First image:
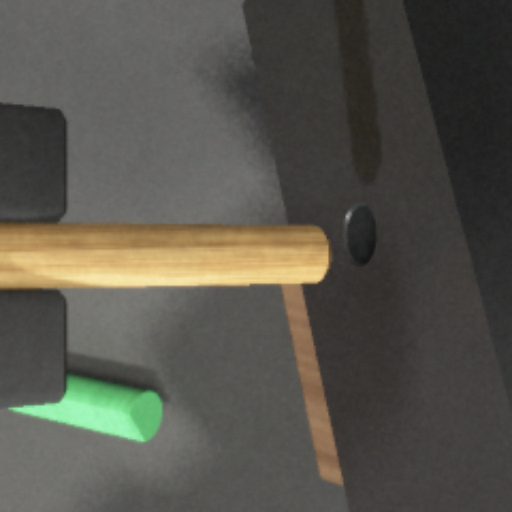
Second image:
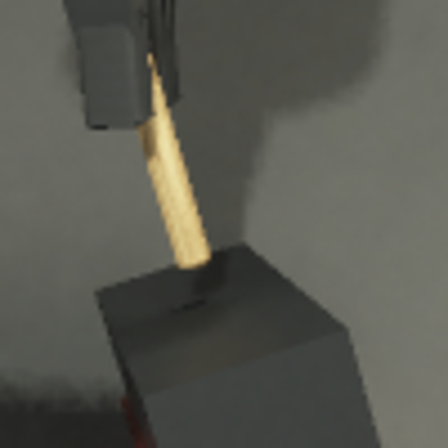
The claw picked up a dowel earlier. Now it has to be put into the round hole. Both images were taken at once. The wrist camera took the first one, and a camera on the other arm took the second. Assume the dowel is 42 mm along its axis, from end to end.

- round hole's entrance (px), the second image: (188, 305)
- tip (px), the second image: (195, 265)
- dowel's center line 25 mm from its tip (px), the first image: (34, 255)
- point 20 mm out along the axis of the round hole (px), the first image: (154, 232)
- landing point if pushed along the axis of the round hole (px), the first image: (379, 254)
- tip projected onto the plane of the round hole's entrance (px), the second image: (207, 303)
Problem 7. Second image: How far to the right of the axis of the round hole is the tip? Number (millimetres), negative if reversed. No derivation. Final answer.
2.7
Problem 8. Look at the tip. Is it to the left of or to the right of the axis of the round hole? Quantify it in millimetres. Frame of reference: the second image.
right, 2.7 mm
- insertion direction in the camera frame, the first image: [0.82, 0.00, 0.58]
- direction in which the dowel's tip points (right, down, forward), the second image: [0.27, 0.92, 0.27]
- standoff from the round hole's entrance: 6.0 mm
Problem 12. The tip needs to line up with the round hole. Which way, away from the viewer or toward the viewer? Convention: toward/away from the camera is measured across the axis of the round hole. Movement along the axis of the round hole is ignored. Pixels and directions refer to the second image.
away
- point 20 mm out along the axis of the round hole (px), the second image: (149, 177)
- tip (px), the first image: (321, 254)
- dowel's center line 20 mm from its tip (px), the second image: (157, 135)
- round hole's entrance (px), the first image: (359, 234)
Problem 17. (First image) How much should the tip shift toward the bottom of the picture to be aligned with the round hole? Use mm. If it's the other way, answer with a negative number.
-1.8
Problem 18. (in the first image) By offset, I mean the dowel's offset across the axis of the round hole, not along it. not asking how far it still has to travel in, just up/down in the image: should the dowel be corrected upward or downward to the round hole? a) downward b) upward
b
